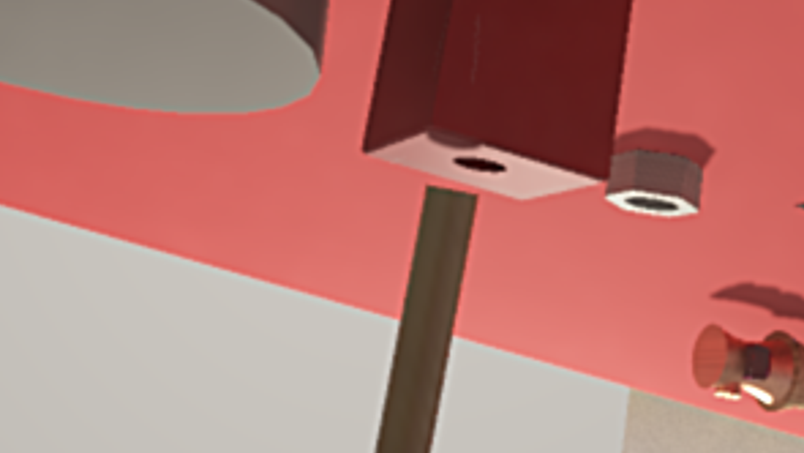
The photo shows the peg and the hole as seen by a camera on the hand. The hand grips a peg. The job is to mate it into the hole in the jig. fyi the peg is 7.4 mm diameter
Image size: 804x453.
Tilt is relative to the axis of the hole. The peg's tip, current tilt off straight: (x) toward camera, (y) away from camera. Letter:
x
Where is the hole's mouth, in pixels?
[479, 164]
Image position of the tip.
[452, 189]
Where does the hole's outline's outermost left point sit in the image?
[452, 160]
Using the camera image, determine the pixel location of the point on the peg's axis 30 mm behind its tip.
[410, 411]
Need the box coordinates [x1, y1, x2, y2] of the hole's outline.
[452, 156, 506, 172]
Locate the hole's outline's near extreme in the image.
[481, 158]
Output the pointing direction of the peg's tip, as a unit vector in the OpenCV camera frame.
[0.19, -0.98, 0.11]
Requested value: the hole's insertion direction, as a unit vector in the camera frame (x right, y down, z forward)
[0.18, -0.94, 0.29]
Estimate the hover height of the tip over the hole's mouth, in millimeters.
4.7 mm
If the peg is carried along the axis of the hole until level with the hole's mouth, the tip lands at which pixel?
[458, 156]
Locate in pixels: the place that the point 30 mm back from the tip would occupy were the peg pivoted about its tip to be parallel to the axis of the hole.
[414, 414]
